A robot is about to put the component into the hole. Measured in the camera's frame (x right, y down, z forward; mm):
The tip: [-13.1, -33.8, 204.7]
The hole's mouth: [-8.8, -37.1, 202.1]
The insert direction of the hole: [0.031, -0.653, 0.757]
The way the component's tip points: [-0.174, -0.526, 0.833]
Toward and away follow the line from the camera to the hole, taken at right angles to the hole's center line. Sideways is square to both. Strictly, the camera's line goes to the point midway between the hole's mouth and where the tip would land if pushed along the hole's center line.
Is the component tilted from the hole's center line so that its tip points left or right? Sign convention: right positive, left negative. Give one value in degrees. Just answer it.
-10.3
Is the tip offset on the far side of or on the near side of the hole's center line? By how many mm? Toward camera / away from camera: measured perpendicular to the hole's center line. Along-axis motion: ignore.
far side, 4.8 mm
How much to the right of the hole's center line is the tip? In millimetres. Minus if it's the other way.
-3.6
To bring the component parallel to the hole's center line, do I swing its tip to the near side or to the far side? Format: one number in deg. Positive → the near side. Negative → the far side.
10.3
